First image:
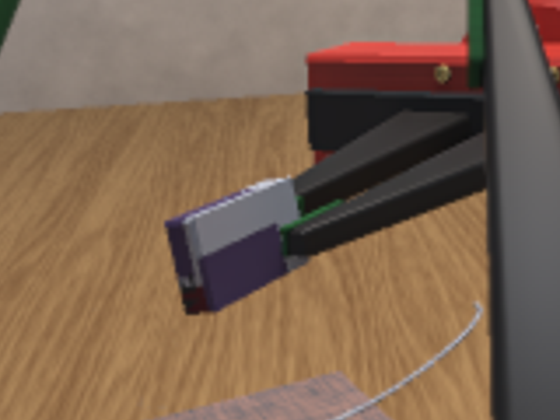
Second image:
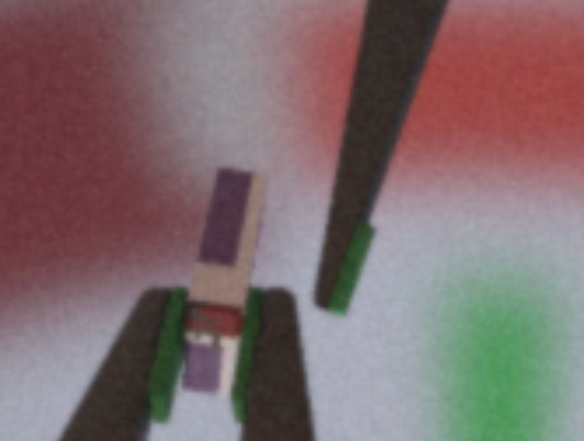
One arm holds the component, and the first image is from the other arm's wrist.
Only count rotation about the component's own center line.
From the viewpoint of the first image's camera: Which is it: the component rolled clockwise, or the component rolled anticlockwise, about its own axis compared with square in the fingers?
anticlockwise

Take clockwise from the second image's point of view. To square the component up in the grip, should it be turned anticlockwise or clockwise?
anticlockwise

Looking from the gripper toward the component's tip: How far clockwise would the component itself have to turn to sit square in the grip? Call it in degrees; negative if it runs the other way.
-11

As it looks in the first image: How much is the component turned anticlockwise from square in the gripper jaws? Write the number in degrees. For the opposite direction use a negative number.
+11
